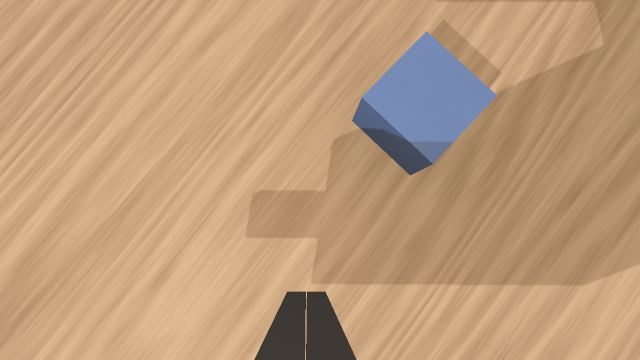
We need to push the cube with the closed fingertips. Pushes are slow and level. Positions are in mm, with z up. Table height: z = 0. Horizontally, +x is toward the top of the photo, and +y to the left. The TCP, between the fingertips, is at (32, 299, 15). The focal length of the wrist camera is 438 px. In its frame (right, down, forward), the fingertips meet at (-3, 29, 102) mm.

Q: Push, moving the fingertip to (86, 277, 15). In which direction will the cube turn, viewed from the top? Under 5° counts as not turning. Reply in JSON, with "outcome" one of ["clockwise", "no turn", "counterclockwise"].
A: {"outcome": "clockwise"}

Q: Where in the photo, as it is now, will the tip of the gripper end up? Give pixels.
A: (397, 79)

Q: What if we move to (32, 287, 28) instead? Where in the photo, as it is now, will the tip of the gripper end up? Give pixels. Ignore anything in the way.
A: (362, 315)
